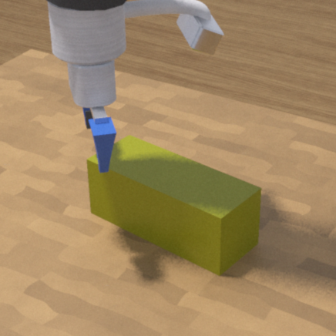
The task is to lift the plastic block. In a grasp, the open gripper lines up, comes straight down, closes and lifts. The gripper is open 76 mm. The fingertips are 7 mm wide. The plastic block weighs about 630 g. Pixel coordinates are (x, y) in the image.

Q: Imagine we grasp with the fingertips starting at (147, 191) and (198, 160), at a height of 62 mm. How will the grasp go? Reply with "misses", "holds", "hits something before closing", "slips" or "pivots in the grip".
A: holds
